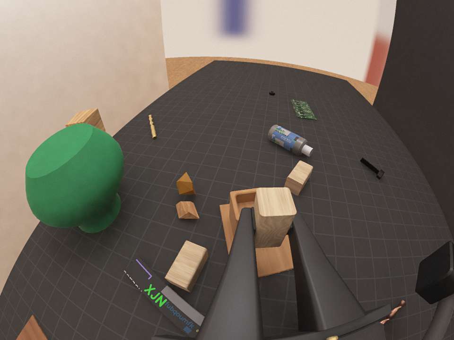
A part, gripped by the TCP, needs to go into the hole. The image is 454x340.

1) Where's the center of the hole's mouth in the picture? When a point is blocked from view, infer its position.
(250, 202)
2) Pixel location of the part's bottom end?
(265, 234)
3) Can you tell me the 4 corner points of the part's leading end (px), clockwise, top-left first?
(250, 223), (277, 222), (281, 246), (252, 248)
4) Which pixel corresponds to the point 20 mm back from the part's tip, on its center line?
(270, 218)
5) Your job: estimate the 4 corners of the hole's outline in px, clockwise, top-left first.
(234, 194), (259, 190), (267, 211), (240, 215)
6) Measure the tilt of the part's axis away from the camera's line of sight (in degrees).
31
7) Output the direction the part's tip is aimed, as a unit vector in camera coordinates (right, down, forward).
[0.00, 0.76, 0.65]
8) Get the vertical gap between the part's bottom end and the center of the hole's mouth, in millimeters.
6.7
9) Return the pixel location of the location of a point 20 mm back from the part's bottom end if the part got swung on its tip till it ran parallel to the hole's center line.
(271, 219)
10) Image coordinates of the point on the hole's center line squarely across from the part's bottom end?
(251, 197)
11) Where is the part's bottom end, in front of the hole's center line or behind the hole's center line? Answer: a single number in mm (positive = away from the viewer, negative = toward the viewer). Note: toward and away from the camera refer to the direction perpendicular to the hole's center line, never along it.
-28.8
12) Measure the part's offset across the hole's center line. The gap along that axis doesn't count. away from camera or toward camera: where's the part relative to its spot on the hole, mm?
toward camera, 28.8 mm
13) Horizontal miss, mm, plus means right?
16.1 mm
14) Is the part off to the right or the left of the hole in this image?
The right
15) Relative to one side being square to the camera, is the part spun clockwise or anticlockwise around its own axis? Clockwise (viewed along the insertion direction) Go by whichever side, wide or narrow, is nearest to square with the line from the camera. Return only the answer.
anticlockwise
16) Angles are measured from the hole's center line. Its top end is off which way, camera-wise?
Away from the camera.
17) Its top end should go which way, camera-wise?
Toward the camera.
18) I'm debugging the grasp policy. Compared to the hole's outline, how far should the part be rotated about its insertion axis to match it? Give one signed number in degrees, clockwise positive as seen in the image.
-9°
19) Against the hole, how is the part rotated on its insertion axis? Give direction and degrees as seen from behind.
Clockwise 9°
